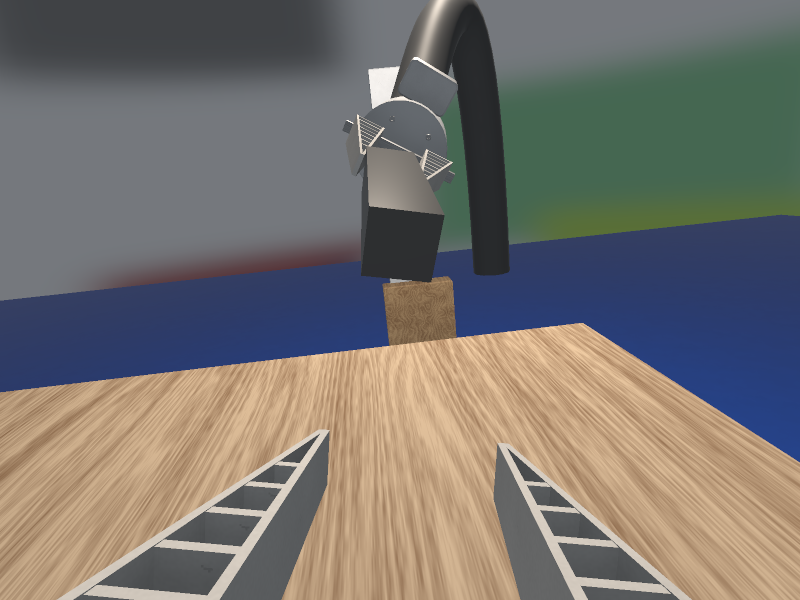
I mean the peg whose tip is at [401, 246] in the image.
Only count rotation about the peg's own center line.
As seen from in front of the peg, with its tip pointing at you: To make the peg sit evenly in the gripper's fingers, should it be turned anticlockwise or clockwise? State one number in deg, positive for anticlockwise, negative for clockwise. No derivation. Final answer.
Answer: -17

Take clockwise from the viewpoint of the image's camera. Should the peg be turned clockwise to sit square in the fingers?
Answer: yes

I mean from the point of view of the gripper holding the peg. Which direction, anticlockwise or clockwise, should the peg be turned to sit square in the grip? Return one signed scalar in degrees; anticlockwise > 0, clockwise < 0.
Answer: 17

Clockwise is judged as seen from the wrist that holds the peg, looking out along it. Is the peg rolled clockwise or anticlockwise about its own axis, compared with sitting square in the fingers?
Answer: clockwise
